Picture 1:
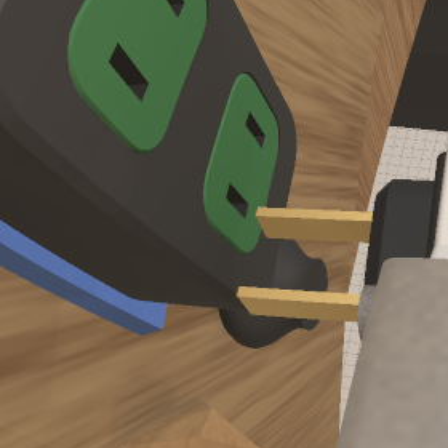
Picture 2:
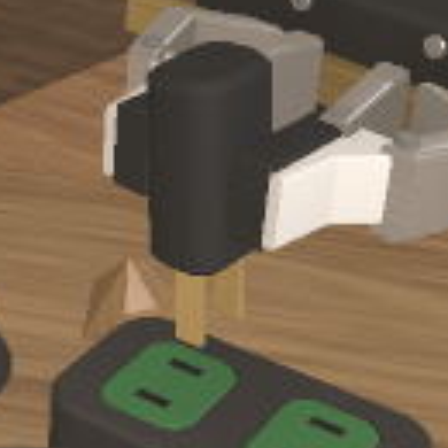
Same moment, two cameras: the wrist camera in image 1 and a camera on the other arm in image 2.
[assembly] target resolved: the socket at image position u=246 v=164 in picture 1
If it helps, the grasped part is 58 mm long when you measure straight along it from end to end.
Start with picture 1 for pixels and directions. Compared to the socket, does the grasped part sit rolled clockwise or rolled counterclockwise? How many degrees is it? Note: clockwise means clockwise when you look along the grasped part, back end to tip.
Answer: clockwise, 8 deg
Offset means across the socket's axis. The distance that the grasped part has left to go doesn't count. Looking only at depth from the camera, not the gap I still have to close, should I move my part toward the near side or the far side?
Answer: Toward the far side.
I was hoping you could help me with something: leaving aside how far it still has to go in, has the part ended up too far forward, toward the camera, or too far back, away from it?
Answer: forward
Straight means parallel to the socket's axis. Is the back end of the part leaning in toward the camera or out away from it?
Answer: away
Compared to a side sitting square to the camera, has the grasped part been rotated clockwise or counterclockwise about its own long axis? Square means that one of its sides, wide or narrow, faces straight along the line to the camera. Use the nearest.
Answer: clockwise
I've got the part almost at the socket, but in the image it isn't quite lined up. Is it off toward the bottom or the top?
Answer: bottom
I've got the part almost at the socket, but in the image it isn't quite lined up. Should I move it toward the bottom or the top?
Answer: top
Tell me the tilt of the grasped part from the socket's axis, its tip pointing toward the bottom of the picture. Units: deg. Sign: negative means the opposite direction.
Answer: -1
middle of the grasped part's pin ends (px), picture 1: (251, 260)
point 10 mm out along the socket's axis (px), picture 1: (304, 164)
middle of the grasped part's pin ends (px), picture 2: (209, 328)
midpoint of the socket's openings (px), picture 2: (169, 382)
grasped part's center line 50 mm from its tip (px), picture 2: (209, 101)
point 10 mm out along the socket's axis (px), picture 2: (173, 340)
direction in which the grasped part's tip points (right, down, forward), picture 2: [0.07, 0.87, 0.49]
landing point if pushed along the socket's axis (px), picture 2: (207, 345)
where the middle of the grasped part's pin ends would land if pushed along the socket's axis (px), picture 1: (226, 259)
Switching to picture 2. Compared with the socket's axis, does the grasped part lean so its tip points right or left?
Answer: right
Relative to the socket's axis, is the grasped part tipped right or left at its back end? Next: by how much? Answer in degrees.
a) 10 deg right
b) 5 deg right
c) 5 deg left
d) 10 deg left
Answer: c
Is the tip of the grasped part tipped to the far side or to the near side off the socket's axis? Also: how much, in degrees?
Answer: near side, 1 deg
